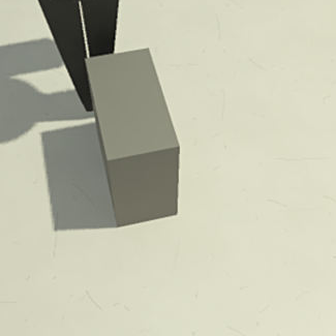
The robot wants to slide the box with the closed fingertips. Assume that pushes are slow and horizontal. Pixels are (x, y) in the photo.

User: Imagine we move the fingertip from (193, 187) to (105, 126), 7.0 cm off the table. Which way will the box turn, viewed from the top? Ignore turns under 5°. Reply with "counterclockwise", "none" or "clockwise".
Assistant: clockwise
